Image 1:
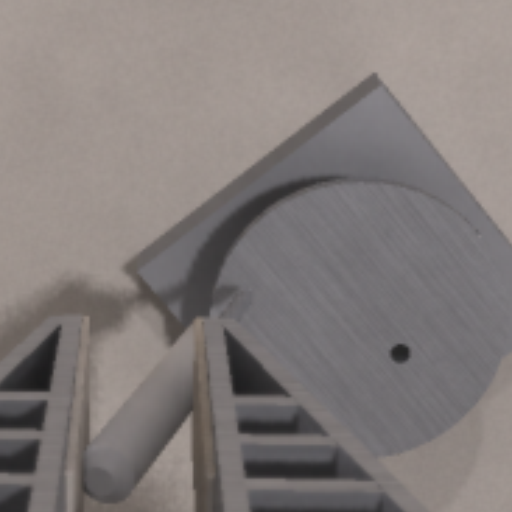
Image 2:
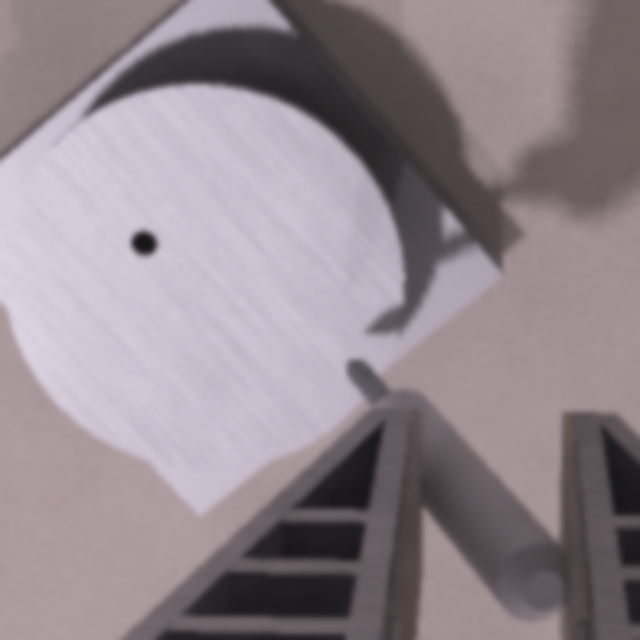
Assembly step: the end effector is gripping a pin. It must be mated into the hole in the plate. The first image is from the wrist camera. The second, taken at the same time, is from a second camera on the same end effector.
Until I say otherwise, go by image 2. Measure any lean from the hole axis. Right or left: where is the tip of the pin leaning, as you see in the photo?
left

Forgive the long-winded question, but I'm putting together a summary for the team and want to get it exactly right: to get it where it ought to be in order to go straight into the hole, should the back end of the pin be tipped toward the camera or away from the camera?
Away

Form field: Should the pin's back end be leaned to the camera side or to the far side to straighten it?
The back end should be leaned 6° to the far side.
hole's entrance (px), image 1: x=400, y=353
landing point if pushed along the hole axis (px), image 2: x=351, y=345
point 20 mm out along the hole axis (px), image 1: x=417, y=410

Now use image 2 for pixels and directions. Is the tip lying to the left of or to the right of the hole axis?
right
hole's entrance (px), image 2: x=144, y=243
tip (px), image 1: x=251, y=290
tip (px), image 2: x=349, y=360
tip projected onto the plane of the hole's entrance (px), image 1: x=250, y=277
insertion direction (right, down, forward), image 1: [0.05, -0.32, 0.95]
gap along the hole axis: 5.2 mm
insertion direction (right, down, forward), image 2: [0.01, -0.30, 0.95]
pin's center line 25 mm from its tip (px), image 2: x=414, y=437

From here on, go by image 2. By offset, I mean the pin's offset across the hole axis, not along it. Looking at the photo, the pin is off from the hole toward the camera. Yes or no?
No

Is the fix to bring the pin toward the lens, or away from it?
Toward the lens, 4.0 mm.
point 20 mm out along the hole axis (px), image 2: x=117, y=297

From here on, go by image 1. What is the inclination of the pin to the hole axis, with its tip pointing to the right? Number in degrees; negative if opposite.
17

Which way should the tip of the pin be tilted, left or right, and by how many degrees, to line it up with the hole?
Left, 17 degrees
